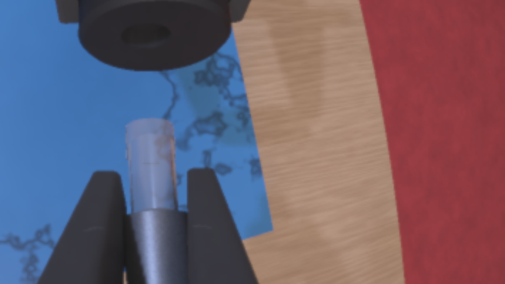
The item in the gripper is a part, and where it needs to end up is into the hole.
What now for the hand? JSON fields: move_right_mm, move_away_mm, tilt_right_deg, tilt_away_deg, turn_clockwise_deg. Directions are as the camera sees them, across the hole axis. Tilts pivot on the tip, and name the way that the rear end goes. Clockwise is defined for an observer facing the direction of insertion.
{"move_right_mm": 0.4, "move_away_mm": 0.3, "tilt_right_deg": 0, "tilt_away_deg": 0, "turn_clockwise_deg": 0}
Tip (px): (149, 125)
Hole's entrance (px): (146, 36)
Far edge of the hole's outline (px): (146, 47)
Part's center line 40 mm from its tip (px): (159, 273)
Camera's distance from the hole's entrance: 14.6 cm
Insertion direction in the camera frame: [-0.09, -0.92, 0.39]
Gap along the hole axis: 28.5 mm
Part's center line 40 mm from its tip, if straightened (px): (159, 273)
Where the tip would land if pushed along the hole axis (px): (144, 35)
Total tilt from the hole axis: 0°
